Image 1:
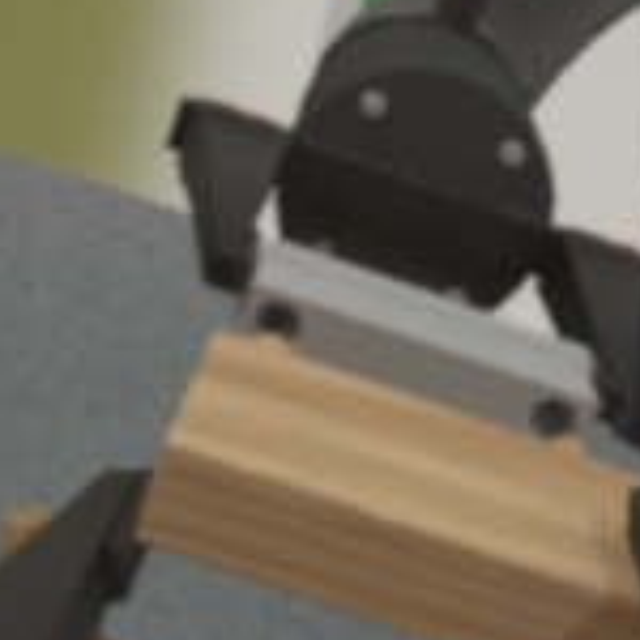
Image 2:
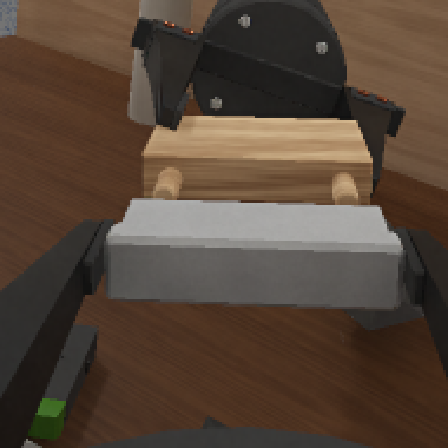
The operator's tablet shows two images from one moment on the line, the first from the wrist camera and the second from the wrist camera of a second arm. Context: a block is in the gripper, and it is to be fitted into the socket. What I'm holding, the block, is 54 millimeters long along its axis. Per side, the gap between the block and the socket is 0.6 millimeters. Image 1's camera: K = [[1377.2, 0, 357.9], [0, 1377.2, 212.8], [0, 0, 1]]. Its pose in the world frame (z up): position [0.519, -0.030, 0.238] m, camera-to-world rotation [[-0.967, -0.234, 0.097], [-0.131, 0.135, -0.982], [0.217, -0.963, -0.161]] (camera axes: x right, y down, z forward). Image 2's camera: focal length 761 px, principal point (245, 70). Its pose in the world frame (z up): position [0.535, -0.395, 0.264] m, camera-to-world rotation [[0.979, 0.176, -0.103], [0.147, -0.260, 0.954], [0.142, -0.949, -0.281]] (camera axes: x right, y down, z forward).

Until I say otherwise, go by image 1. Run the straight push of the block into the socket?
Yes. It's lined up and straight, so push it straight in.
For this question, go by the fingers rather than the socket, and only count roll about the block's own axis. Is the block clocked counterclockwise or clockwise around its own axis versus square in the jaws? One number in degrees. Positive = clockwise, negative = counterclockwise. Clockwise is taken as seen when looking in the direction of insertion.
18.0
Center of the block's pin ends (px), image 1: (416, 404)
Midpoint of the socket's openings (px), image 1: (414, 376)
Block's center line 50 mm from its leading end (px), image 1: (418, 566)
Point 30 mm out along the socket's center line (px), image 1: (415, 451)
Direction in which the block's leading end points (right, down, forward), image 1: [0.04, -0.22, 0.97]
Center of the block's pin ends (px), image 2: (255, 201)
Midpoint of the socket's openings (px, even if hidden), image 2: (254, 226)
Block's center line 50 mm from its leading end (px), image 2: (258, 139)
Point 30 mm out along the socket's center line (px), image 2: (256, 179)
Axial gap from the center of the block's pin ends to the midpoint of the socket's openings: 13 mm
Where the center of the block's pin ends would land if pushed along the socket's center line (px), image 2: (254, 224)
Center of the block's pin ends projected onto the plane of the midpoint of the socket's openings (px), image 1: (416, 373)
